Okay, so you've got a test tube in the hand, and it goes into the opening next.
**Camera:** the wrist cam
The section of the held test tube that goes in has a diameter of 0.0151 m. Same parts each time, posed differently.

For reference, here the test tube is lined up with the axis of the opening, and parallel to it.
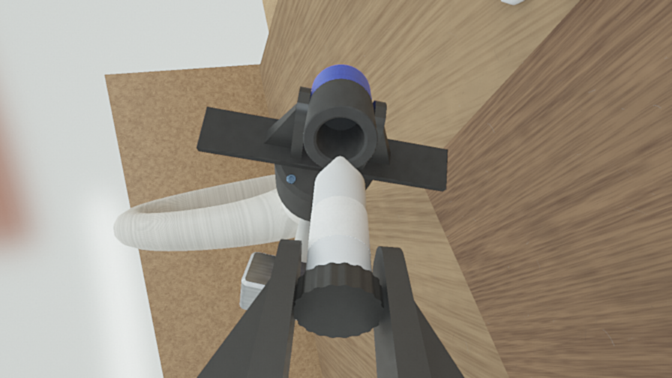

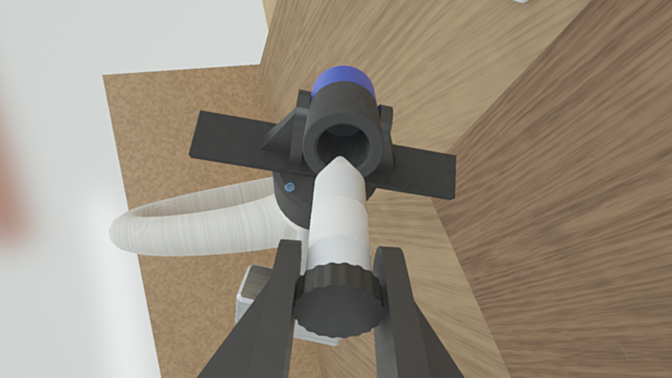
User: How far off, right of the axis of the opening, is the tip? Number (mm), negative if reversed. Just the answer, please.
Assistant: -1.0
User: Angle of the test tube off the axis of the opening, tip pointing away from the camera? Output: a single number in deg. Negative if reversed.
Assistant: 0.0
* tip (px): (340, 161)
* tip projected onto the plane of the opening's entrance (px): (340, 158)
